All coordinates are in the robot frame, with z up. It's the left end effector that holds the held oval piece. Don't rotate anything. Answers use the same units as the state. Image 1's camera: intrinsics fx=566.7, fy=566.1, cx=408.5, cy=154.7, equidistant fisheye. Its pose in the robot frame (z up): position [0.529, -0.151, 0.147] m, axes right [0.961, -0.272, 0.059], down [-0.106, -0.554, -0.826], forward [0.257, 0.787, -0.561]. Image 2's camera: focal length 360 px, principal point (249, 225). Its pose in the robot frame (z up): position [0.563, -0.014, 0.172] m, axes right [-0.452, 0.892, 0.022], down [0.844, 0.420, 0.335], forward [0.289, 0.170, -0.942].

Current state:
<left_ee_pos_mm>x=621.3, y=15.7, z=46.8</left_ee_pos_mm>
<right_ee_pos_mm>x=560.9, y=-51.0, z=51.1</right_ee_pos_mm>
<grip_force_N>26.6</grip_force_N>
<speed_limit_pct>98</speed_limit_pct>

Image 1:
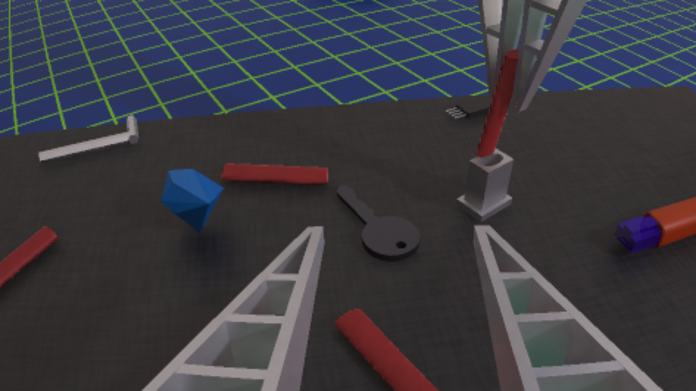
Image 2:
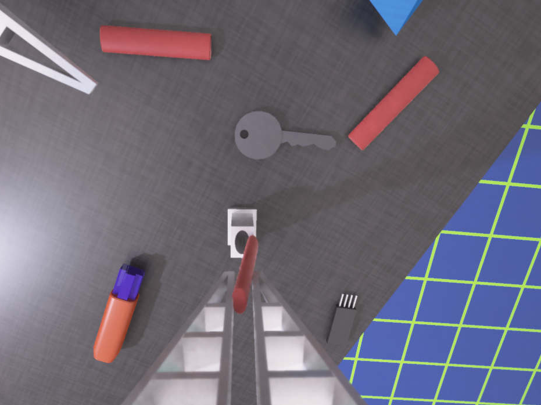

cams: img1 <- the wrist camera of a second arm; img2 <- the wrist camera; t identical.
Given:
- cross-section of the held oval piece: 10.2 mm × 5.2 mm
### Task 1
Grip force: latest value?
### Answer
26.6 N
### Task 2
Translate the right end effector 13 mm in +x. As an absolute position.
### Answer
x=573.9, y=-51.0, z=51.1
